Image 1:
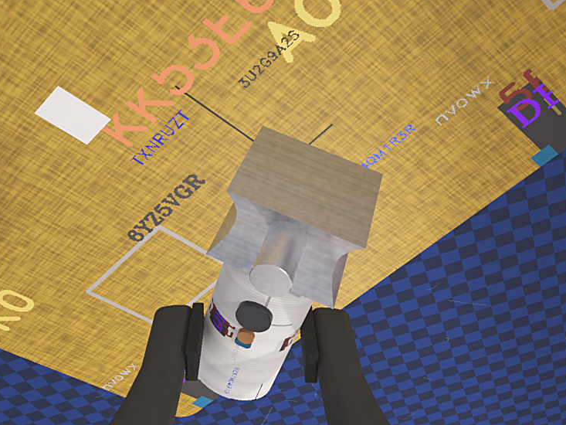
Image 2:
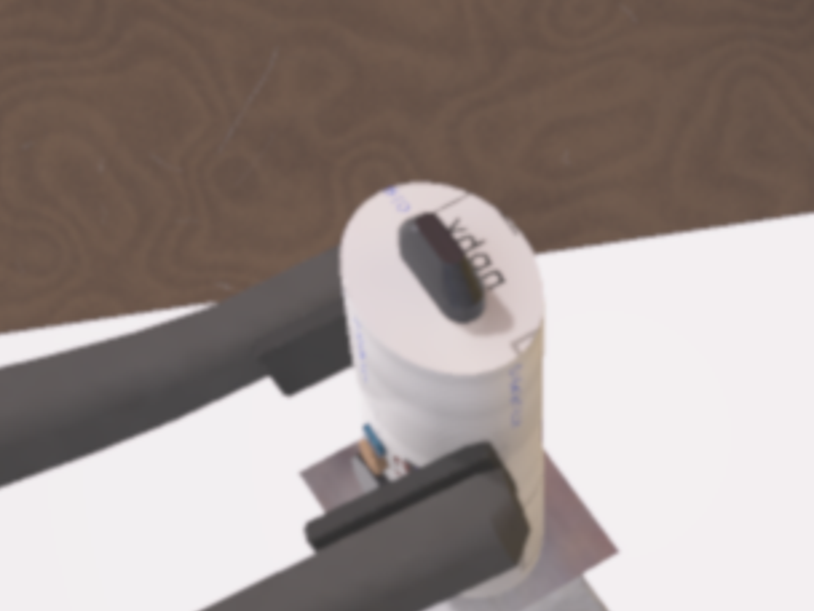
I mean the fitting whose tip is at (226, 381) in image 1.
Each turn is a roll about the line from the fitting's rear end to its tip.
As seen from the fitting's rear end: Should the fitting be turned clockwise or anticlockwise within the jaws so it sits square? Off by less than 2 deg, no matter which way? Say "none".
anticlockwise
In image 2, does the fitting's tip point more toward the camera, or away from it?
toward
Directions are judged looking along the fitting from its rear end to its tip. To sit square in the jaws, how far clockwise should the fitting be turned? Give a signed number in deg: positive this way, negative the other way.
-17
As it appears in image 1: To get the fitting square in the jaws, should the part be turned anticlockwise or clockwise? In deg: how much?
17 deg anticlockwise
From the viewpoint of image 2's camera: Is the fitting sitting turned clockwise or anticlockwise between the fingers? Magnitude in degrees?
17 deg anticlockwise
